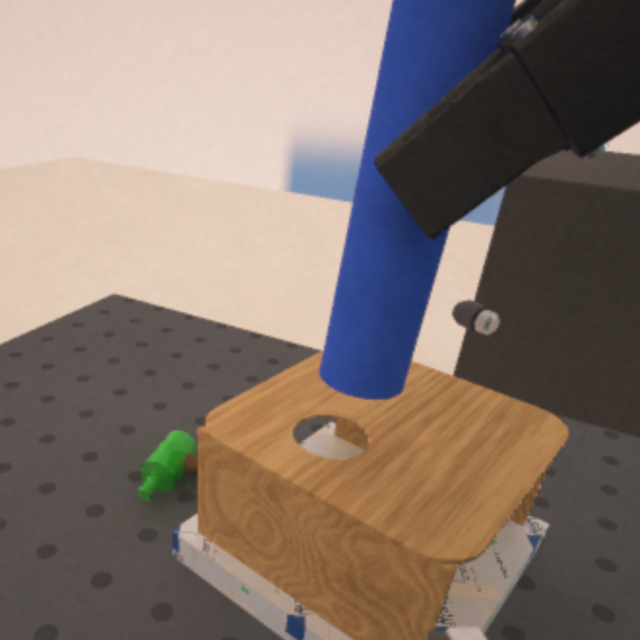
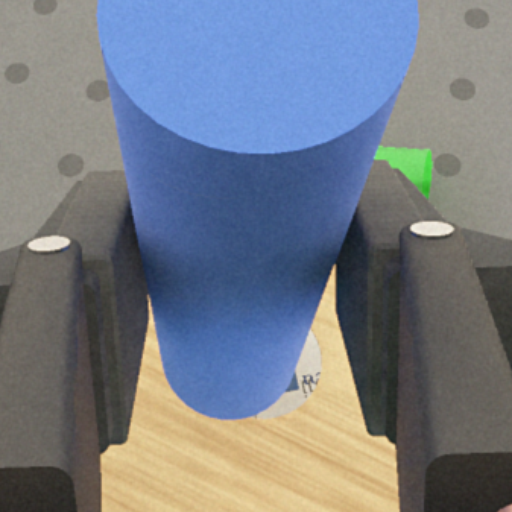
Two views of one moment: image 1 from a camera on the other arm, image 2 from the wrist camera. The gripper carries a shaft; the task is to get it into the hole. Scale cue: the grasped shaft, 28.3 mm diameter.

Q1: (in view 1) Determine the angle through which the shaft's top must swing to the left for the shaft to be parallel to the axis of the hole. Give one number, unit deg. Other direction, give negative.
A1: 3
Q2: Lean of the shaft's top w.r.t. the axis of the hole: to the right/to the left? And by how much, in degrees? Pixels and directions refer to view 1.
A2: 3 deg right
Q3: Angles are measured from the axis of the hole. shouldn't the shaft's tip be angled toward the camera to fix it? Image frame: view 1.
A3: no
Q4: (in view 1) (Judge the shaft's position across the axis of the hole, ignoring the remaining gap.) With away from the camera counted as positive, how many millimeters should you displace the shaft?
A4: 7.4 mm
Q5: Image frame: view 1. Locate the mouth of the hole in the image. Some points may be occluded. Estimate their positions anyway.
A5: (331, 433)
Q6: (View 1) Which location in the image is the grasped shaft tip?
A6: (361, 378)
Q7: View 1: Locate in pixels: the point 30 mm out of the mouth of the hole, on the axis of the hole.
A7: (342, 361)
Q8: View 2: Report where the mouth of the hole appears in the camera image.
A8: (261, 358)
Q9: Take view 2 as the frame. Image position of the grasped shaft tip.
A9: (228, 352)
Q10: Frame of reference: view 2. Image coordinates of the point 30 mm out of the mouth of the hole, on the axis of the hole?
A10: (263, 316)
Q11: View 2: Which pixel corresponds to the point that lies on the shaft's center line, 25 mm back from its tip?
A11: (231, 318)
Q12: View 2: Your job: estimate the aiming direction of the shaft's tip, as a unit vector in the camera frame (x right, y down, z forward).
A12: [0.00, 0.35, 0.94]
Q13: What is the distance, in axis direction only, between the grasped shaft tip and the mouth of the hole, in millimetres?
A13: 28.3
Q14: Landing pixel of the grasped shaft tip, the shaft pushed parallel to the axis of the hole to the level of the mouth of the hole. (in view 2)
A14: (231, 388)
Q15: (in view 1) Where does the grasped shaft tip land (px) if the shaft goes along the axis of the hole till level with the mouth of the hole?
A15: (348, 447)
